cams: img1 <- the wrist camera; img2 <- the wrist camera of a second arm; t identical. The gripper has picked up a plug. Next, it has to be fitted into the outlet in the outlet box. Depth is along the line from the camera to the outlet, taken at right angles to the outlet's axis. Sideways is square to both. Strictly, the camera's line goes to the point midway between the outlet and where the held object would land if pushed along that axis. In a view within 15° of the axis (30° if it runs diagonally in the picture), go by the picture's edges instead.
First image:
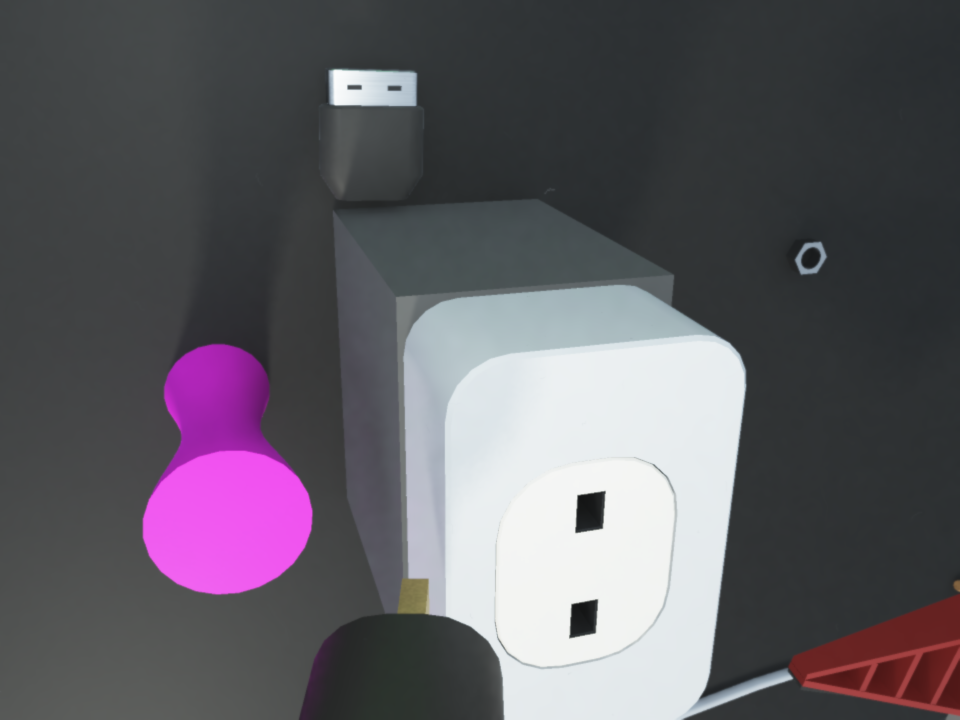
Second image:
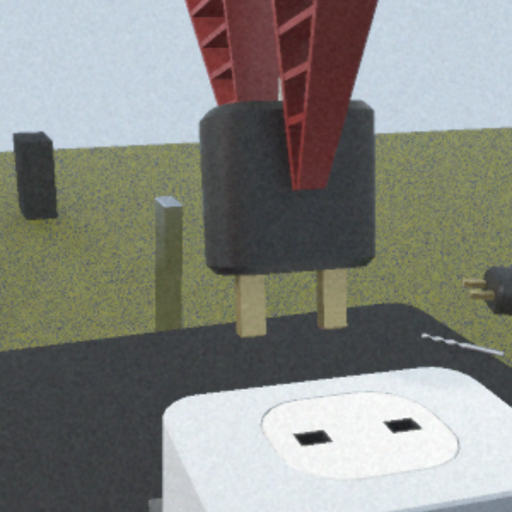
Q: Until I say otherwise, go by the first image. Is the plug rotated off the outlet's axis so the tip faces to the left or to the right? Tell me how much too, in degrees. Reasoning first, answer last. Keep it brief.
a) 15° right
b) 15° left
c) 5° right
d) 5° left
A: Tip at (417, 653)
10 mm back along its center line: (413, 698)
If it were straight, that would be at (433, 696)
The difference has a component of 18.3 px to the left
At about 6.95 px/mm, that's 18.3 / 6.95 = 2.6 mm
Its tail end leans asin(2.6 / 10) = 15° that way, so its tip points to the right
So: a
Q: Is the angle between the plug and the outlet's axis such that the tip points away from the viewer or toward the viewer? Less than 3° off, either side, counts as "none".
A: away
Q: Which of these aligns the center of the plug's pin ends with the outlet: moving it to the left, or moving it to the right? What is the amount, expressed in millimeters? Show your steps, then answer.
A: Tip at (417, 653), outlet at (586, 566)
Gap along the axis ≈ 10.1 mm
Pushed straight in, it lands at (403, 614)
Its miss has a component of 183.6 px to the left
Scale that way ≈ 5.89 px/mm
Offset = 183.6 / 5.89 = 31.2 mm
So: right, 31.2 mm
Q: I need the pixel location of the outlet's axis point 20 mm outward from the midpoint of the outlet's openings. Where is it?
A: (637, 638)
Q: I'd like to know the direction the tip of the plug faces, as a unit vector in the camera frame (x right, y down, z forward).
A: [0.00, -0.36, 0.93]
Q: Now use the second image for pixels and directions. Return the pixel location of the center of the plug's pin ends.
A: (292, 331)
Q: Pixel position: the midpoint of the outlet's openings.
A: (358, 431)
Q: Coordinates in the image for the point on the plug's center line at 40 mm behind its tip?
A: (287, 168)
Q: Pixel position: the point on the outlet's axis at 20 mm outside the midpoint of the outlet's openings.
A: (370, 351)
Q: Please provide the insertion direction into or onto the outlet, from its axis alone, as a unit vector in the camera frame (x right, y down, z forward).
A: [-0.02, 0.88, 0.47]
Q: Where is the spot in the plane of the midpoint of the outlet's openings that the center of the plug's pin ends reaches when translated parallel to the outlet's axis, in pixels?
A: (289, 367)
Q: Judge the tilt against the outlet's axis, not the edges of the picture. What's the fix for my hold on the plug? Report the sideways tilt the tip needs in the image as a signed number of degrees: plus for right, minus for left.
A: -7°
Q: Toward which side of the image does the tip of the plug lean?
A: Right
